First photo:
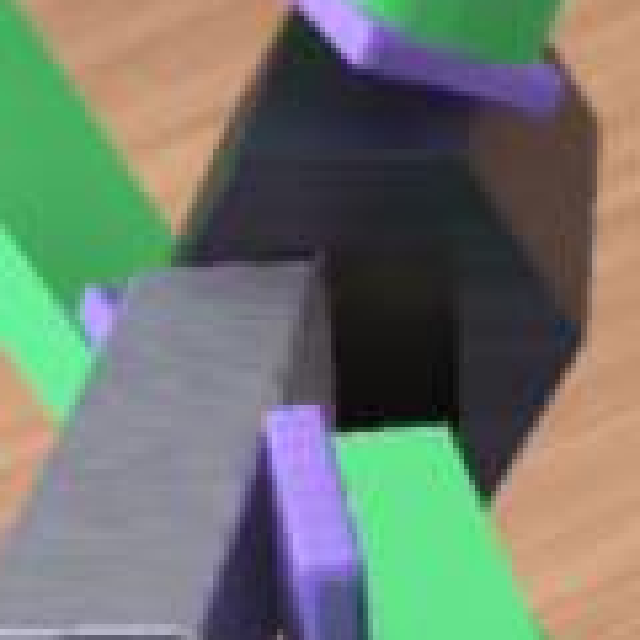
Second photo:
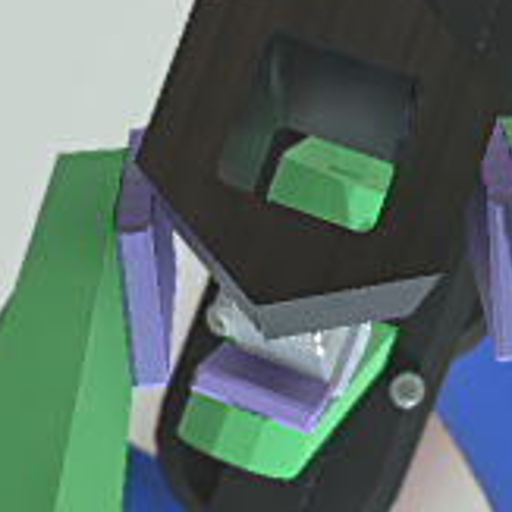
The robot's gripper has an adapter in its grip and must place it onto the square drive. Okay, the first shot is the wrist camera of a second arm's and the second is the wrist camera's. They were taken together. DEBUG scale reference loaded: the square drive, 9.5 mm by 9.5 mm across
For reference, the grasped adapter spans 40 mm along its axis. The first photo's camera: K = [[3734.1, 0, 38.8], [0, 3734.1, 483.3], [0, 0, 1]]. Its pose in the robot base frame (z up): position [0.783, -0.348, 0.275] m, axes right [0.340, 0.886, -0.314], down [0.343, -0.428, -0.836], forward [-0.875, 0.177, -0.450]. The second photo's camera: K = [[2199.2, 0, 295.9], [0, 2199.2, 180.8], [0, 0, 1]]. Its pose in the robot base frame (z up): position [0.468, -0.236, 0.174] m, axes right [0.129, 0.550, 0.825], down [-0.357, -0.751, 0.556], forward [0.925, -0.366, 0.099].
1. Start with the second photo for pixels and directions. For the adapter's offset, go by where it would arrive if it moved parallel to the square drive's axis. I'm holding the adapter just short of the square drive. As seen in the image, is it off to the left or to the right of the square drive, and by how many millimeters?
To the right, 2.0 mm
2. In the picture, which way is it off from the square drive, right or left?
right
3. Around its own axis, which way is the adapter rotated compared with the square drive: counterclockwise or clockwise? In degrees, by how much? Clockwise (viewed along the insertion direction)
Counterclockwise, 2°
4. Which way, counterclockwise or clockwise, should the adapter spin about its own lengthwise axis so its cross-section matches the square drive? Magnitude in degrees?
Clockwise, 2°
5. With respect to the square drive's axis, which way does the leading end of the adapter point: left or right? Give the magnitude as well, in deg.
Left, 1°
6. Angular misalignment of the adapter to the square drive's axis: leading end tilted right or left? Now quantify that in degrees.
Left, 1°
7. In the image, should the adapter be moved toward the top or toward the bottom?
Bottom
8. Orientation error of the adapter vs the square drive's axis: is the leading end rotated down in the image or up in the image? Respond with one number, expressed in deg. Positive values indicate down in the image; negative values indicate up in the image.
-1
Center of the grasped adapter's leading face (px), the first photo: [357, 344]
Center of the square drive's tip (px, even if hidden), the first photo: [238, 349]
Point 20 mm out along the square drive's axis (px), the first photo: [281, 238]
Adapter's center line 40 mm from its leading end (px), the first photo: [409, 129]
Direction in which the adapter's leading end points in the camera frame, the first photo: [-0.16, 0.35, -0.92]
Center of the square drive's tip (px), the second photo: [289, 276]
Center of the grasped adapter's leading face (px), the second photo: [315, 204]
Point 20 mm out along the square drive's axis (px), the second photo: [283, 248]
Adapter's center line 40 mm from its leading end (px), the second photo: [319, 130]
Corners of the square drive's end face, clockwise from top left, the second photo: [261, 210], [355, 247], [318, 341], [223, 304]
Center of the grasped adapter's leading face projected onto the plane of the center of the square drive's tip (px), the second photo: [316, 205]
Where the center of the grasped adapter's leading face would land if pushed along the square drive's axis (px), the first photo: [356, 347]
